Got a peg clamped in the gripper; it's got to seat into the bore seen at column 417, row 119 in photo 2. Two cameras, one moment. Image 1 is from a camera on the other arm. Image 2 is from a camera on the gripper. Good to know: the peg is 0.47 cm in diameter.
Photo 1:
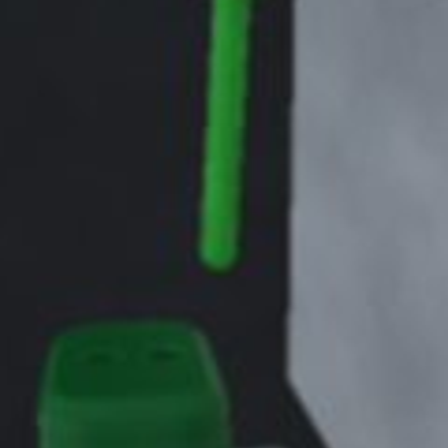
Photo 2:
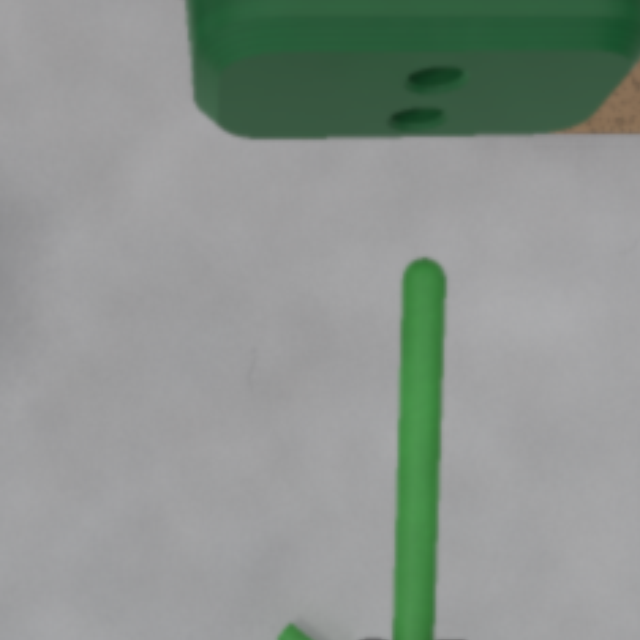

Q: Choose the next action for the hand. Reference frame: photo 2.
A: Swing the peg's tail end 6° right and 6° closer to the camera, pivoting on its tip. Shift the peg 8.5 mm closer to the camera. Then guide it straight in.
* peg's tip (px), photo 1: (217, 267)
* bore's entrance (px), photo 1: (165, 351)
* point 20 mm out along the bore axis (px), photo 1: (155, 212)
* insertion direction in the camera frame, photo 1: [0.07, 1.00, -0.04]
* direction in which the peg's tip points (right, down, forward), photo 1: [-0.04, 1.00, 0.06]
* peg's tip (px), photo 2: (424, 258)
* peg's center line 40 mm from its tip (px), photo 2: (413, 630)
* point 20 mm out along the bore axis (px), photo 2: (433, 325)
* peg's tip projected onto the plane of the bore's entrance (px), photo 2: (416, 149)
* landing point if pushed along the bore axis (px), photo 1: (223, 346)

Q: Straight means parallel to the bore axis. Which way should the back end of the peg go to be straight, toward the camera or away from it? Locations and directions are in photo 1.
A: Away from the camera, by 5°.
